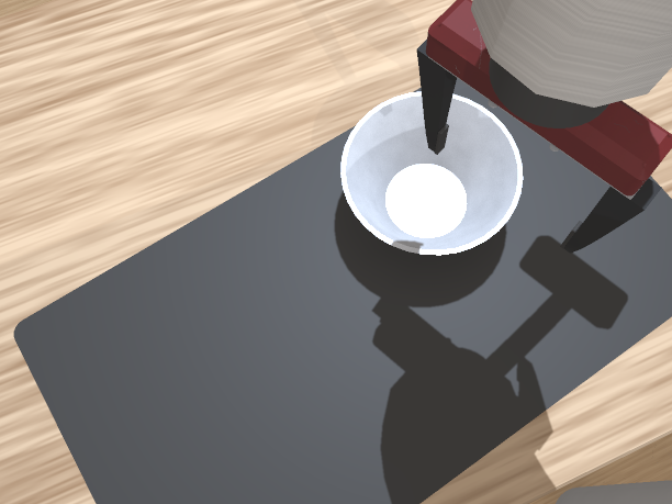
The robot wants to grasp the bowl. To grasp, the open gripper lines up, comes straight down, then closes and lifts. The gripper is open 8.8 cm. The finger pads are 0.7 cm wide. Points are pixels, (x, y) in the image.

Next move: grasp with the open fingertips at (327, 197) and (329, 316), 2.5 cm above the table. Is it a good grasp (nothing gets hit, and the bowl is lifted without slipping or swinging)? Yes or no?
No
